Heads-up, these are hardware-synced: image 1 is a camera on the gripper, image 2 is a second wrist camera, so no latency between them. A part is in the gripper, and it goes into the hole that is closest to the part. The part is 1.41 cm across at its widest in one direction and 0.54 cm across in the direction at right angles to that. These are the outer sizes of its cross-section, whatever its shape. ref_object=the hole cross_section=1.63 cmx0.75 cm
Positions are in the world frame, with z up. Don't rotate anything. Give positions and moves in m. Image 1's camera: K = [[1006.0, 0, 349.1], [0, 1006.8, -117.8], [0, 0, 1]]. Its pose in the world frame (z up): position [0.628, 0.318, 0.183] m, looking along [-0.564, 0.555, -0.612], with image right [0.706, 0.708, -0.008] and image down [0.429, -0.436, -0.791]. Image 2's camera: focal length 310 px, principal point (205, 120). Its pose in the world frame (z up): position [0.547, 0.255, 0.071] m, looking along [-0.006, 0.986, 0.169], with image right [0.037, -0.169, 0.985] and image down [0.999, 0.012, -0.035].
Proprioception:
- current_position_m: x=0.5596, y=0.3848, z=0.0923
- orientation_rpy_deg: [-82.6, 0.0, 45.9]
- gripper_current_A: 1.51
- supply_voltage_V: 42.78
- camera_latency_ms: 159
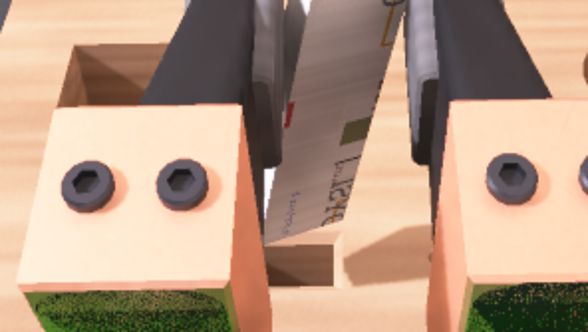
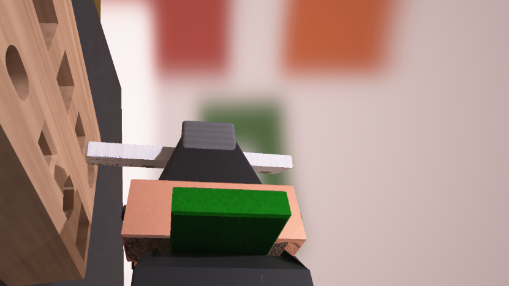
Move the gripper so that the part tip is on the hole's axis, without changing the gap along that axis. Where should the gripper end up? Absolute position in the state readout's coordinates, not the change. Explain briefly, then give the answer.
Now at x=0.5596, y=0.3848, z=0.0923
Move by x=-0.0024, y=-0.0008, z=0.0000
x: 0.5596 - 0.0024 = 0.5572
y: 0.3848 - 0.0008 = 0.3840
z: 0.0923 + 0.0000 = 0.0923
Answer: x=0.5572, y=0.3840, z=0.0923
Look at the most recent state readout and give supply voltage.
42.78 V
